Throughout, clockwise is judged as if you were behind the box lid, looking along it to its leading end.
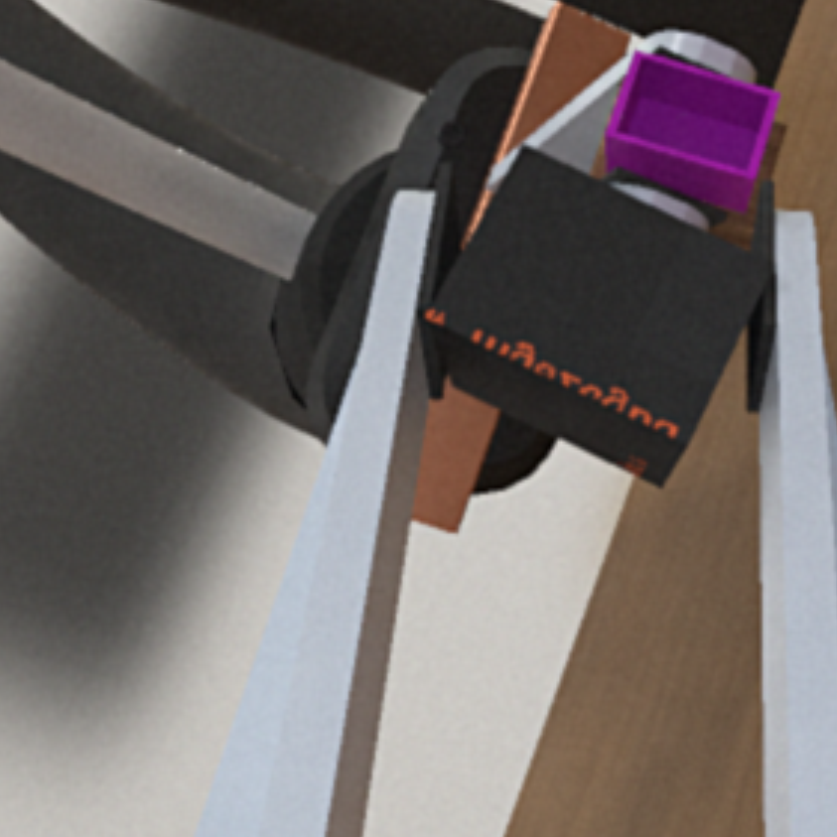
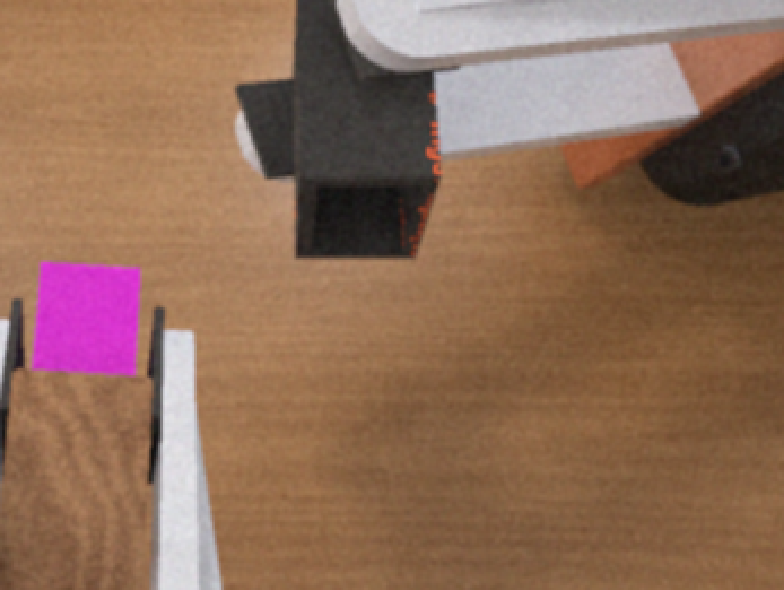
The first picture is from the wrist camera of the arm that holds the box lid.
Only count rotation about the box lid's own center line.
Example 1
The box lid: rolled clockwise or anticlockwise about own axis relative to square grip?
Clockwise
